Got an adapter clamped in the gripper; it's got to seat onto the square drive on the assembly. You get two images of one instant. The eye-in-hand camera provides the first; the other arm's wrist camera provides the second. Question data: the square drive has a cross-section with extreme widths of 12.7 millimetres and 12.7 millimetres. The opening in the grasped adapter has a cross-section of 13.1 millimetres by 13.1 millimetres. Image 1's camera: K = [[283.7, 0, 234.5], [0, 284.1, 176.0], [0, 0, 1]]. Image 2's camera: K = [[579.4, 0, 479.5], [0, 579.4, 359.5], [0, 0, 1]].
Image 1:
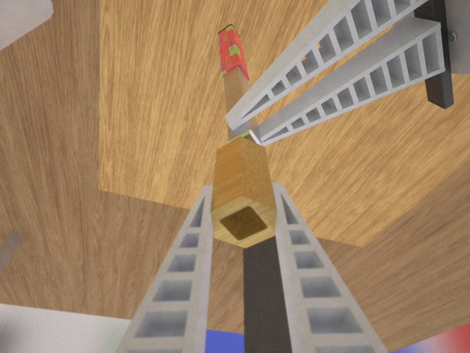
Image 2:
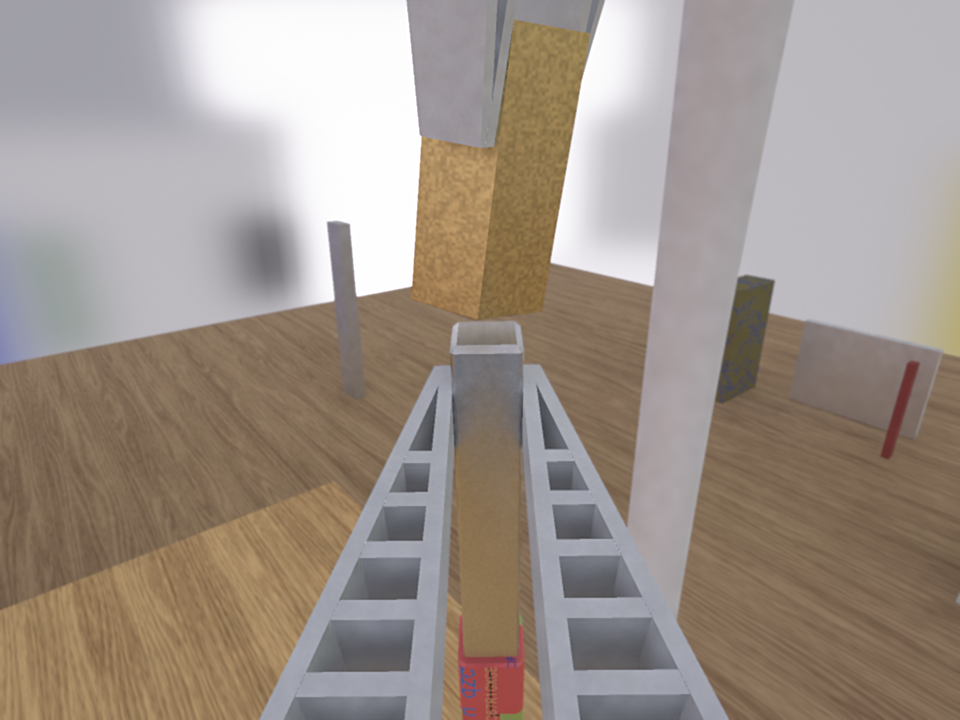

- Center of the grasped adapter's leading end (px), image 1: (241, 160)
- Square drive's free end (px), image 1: (245, 145)
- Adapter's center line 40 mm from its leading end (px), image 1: (243, 219)
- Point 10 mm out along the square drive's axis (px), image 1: (247, 159)
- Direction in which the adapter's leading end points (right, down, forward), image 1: [0.00, -0.59, 0.81]
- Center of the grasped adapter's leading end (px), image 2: (476, 292)
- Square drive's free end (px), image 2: (486, 332)
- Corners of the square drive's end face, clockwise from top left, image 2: (458, 321), (514, 320), (518, 344), (455, 345)
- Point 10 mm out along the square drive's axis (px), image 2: (485, 279)
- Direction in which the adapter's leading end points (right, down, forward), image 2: [-0.11, 0.89, 0.45]
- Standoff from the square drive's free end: 6.1 mm
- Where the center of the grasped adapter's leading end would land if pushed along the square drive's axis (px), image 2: (476, 323)
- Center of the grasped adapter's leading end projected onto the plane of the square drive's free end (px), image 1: (240, 152)
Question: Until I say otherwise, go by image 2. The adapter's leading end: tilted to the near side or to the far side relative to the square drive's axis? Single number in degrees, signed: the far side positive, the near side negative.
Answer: 0
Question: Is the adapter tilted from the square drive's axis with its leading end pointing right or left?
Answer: Left
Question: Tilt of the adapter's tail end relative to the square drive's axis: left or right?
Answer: Right
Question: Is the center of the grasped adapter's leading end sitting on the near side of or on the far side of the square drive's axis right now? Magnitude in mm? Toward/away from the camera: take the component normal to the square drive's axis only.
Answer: Far side, 4.1 mm
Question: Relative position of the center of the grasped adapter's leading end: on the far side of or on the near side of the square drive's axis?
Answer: Far side
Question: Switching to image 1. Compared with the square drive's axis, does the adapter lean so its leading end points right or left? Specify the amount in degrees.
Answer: Right, 3°
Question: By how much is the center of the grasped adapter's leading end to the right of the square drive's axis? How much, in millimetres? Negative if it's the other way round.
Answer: -3.0
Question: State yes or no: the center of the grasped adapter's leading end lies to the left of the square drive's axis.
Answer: Yes
